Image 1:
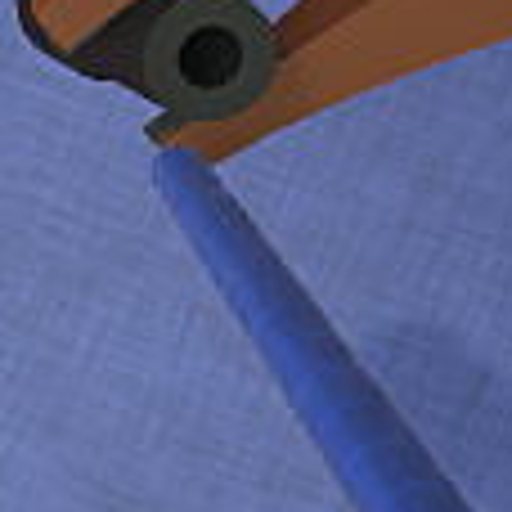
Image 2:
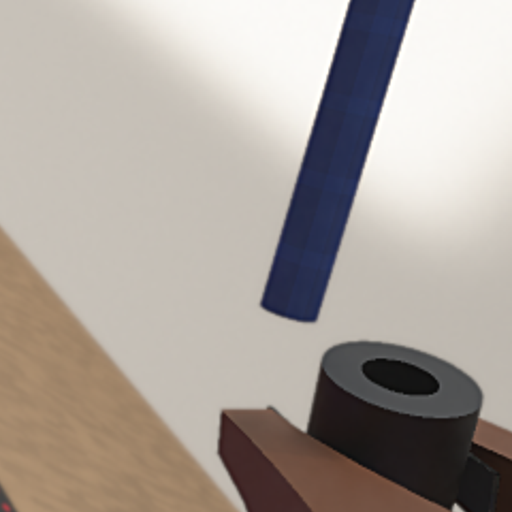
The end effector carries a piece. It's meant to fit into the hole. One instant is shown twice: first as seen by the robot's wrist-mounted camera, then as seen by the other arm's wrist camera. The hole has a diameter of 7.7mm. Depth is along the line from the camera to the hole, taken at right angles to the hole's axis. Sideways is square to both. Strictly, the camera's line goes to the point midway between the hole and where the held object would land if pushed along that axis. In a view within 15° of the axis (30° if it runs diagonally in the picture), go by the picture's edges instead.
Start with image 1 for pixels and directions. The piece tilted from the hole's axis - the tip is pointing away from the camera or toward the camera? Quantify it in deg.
away, 12°
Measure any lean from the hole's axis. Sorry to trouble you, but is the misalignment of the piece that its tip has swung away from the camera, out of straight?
Yes
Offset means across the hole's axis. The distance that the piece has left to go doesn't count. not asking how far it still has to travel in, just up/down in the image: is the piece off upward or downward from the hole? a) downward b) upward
a
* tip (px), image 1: (178, 171)
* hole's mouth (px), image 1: (210, 57)
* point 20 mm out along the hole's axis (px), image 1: (281, 91)
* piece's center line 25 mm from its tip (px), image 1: (211, 218)
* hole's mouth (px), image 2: (400, 376)
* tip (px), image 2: (288, 312)
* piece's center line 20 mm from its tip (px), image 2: (335, 155)
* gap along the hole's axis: 2 mm
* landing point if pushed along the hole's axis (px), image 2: (285, 324)
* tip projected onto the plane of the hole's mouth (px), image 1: (173, 168)
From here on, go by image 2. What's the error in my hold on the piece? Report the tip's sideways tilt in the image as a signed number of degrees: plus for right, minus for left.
-4°
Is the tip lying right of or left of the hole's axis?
left
